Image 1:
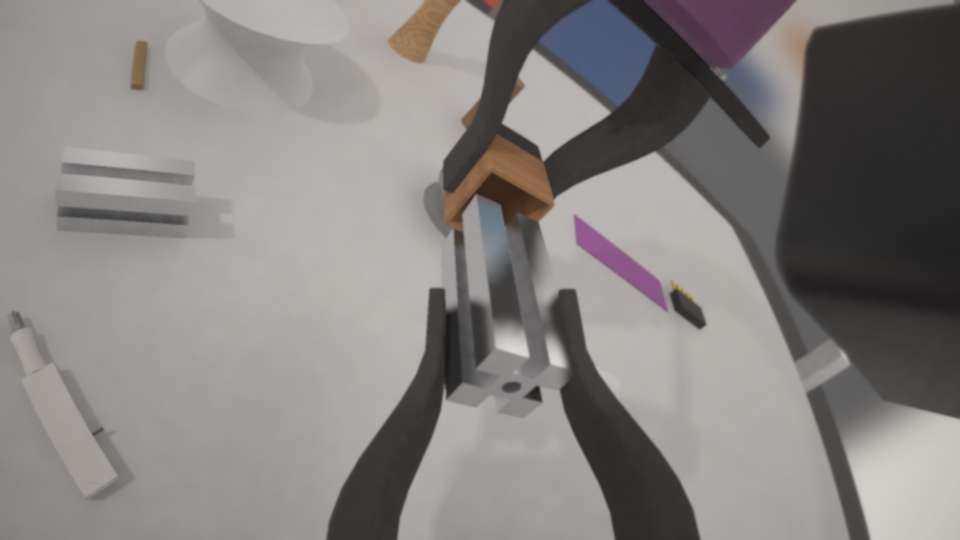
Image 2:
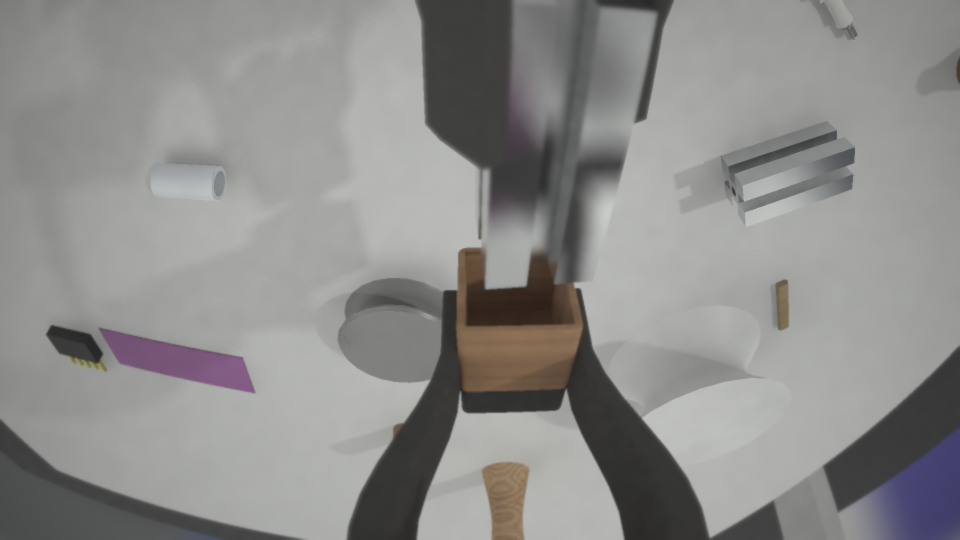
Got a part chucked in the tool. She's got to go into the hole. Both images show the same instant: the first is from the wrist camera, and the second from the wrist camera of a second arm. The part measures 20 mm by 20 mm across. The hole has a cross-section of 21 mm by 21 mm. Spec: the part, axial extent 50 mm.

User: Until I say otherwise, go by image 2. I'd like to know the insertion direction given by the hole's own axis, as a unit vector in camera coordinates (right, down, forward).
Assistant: [0.00, 0.71, 0.70]

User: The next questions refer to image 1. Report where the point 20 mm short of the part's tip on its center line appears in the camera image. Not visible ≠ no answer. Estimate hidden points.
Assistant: [496, 285]

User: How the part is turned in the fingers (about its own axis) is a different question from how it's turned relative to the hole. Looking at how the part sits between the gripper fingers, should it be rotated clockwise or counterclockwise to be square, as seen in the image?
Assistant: Counterclockwise

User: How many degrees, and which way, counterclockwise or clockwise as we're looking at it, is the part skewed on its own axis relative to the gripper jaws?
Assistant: 29 degrees clockwise

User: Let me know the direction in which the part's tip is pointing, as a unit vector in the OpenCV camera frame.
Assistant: [-0.08, -0.68, 0.73]

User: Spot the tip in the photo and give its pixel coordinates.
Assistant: [489, 234]

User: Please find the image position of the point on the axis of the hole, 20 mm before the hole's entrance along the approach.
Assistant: [505, 262]

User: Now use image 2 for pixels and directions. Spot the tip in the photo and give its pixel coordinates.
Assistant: [530, 246]

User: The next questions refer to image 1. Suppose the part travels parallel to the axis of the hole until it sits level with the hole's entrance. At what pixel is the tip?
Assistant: [487, 215]

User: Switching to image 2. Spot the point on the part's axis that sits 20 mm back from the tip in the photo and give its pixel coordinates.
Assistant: [541, 161]

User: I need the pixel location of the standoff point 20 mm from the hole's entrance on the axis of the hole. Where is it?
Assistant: [522, 206]

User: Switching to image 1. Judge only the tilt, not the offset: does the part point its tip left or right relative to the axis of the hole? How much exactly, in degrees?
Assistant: Left, 2°

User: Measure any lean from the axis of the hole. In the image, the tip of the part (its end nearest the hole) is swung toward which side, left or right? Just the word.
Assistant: left

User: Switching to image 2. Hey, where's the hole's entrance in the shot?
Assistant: [516, 285]

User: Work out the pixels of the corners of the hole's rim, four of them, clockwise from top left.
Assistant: [465, 251], [560, 250], [575, 324], [464, 326]

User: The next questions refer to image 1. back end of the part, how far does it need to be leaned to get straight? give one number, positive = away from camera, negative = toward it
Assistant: +3°

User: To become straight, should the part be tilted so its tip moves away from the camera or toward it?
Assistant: It should be tilted so its tip moves toward the camera.

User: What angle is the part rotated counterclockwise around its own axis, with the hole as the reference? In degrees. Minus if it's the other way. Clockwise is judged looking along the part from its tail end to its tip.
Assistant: 5

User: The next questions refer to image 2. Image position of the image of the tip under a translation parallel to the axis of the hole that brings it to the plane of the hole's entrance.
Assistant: [527, 276]

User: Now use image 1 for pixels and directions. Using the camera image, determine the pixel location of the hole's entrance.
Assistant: [499, 213]
